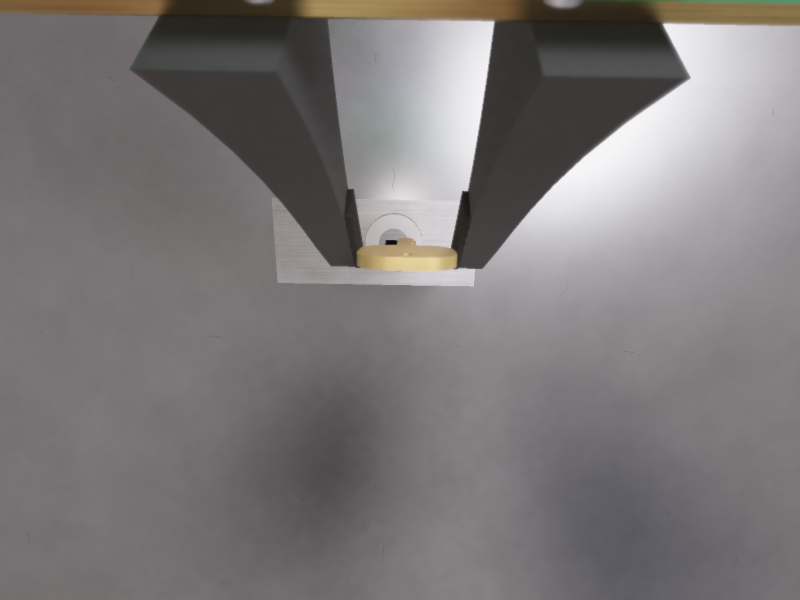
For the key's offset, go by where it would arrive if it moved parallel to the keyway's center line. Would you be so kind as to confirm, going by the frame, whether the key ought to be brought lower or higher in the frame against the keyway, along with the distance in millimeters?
Lower, 2 mm

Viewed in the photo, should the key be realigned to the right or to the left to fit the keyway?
Left

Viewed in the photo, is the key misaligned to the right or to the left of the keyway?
Right
